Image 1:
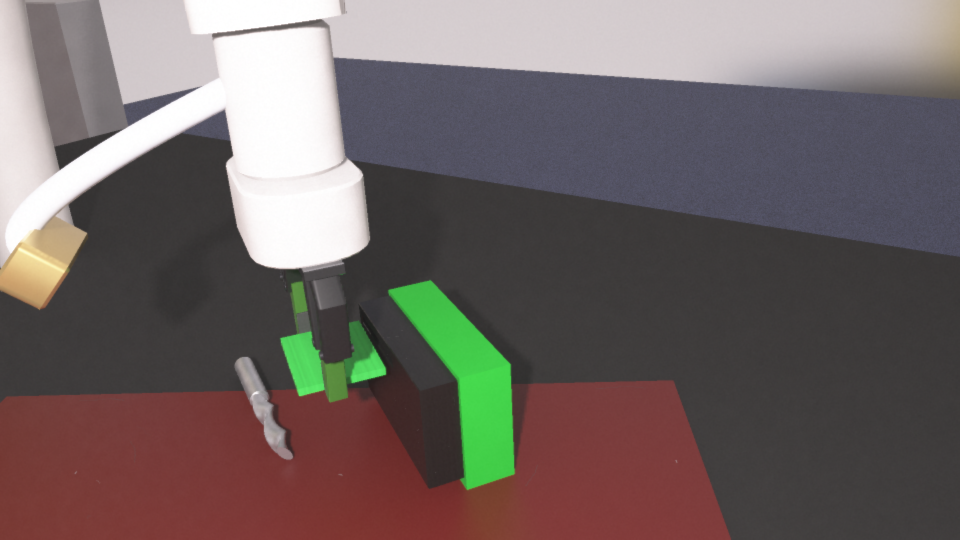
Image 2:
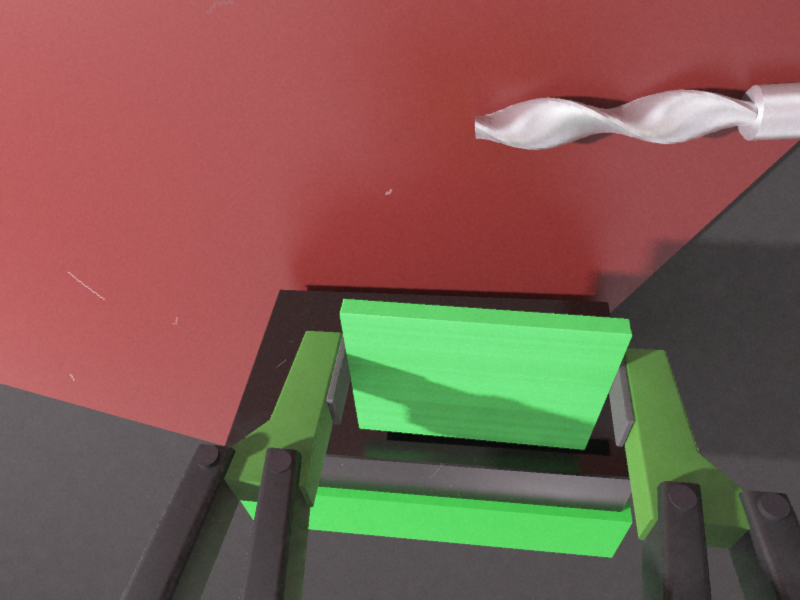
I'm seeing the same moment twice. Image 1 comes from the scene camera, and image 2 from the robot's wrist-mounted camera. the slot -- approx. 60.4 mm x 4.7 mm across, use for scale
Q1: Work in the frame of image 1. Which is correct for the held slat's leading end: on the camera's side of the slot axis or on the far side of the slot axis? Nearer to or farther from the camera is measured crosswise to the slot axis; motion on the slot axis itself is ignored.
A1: camera's side
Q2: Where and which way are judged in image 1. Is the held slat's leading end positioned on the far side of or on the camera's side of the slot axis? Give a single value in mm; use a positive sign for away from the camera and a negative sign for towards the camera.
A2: -7.0
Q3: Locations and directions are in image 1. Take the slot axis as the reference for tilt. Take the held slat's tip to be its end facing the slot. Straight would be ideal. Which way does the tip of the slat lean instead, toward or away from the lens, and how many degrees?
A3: Toward the lens, 2°
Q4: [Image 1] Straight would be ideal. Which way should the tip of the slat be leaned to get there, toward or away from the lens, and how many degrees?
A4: Away from the lens, 2°
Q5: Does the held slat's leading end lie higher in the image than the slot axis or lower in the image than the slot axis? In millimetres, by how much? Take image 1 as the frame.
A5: lower, 2.7 mm
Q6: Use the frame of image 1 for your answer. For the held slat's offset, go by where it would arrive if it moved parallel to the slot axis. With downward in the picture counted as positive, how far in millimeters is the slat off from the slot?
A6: +2.7 mm
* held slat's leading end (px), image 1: (371, 345)
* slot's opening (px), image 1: (376, 340)
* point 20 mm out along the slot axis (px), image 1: (343, 348)
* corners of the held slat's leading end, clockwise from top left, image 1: (359, 320), (385, 367), (386, 374), (359, 326)
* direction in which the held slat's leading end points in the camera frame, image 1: [0.93, -0.19, 0.32]
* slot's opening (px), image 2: (496, 438)
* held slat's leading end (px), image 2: (469, 431)
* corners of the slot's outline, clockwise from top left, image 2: (390, 424), (608, 438), (610, 454), (388, 438)
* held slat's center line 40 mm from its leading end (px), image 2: (479, 340)
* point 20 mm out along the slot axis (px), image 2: (500, 399)
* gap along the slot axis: 5.0 mm
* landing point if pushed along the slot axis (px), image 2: (469, 440)
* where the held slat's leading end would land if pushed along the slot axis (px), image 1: (380, 343)
